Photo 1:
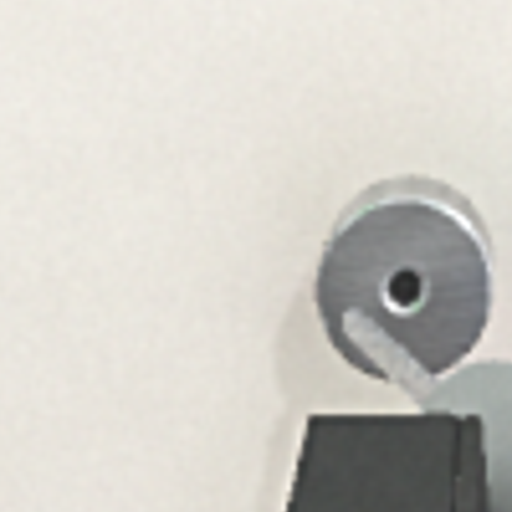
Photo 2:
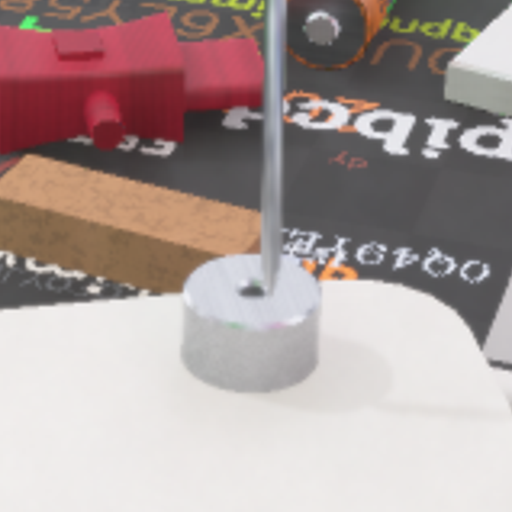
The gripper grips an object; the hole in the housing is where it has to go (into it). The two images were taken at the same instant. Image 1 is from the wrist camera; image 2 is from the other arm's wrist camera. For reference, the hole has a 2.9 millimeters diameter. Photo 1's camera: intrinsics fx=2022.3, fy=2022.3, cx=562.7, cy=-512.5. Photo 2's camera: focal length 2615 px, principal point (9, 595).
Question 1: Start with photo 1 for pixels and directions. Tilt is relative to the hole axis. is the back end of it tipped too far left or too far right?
right
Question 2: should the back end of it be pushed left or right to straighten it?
left
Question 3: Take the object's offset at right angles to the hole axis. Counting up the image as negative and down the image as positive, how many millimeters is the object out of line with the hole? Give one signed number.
+1.3 mm
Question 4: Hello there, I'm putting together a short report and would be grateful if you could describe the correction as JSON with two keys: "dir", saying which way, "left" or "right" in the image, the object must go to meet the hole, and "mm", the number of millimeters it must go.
{"dir": "right", "mm": 4.8}
